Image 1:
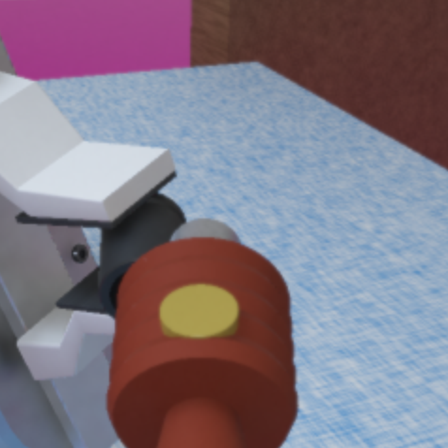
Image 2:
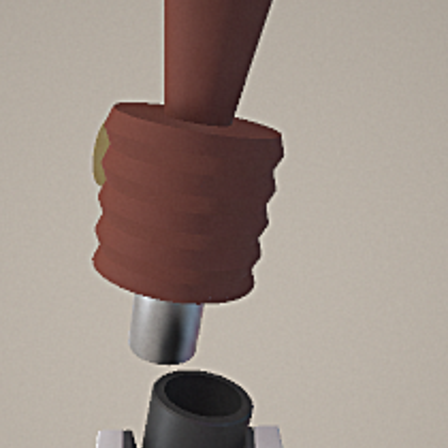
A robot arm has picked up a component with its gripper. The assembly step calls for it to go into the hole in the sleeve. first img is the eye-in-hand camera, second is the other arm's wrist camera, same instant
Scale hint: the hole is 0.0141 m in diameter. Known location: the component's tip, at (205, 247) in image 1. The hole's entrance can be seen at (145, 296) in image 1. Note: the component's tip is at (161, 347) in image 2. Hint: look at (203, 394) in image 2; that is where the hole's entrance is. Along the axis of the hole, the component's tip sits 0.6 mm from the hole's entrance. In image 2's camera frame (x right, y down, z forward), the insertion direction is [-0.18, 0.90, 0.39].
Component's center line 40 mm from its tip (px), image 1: (202, 403)
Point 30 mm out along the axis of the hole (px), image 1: (147, 408)
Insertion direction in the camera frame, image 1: [-0.08, -0.77, 0.64]
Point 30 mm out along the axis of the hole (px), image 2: (239, 231)
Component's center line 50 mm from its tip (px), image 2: (204, 80)
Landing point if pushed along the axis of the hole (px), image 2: (161, 350)
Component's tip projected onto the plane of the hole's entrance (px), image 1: (205, 245)
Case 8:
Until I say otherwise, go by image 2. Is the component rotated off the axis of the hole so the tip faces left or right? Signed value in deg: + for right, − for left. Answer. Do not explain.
1
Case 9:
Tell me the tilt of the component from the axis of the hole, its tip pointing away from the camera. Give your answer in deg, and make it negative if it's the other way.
4
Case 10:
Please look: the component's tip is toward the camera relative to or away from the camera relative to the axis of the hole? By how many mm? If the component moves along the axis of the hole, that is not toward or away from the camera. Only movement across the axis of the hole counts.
Away, 14 mm
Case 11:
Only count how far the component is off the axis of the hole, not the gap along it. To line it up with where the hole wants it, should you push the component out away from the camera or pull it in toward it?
Pull in
